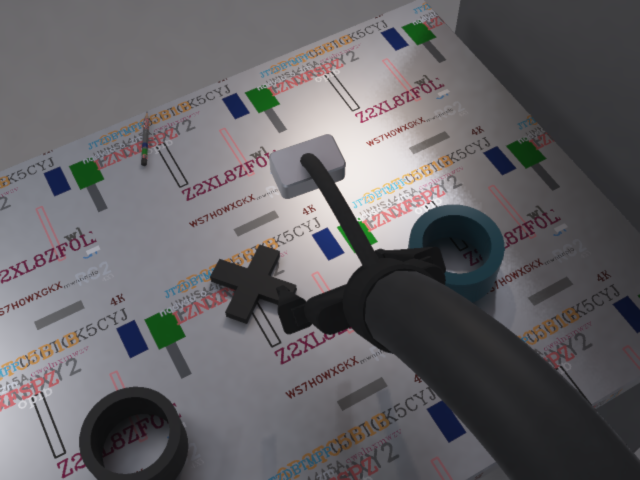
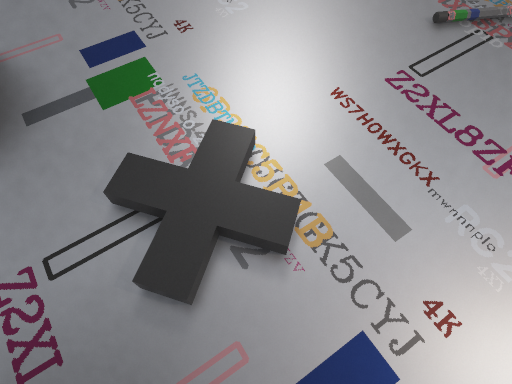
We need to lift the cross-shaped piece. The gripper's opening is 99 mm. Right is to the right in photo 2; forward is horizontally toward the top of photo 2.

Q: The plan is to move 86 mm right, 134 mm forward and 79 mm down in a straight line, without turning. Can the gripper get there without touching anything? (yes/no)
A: yes
